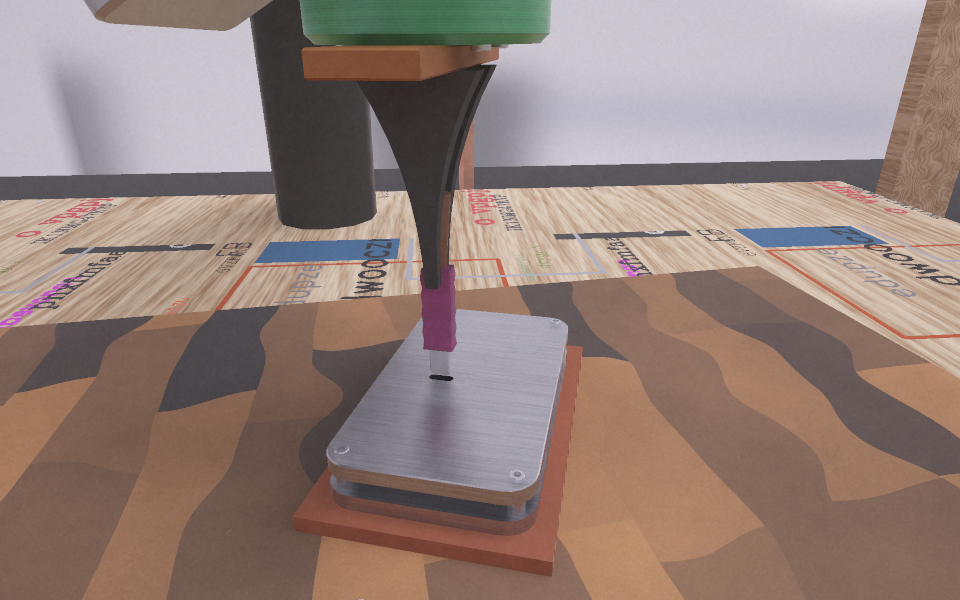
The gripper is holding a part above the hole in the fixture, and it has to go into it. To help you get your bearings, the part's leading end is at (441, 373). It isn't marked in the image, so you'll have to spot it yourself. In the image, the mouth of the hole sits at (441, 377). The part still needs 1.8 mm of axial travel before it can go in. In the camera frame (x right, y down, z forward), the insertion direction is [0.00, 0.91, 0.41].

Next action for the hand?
It's lined up and straight, so guide it straight in.

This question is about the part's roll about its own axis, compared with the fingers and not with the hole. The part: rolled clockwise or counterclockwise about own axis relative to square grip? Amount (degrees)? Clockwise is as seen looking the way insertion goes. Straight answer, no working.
Clockwise, 3.1°

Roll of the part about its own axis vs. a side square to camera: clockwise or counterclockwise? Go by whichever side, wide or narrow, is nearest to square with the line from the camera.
Clockwise
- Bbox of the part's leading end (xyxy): [432, 370, 449, 375]
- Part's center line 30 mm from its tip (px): (438, 292)
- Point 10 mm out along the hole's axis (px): (440, 352)
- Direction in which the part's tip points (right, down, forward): [0.00, 0.92, 0.40]
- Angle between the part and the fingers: 0.2°
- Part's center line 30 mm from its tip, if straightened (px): (438, 292)
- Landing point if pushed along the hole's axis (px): (441, 377)
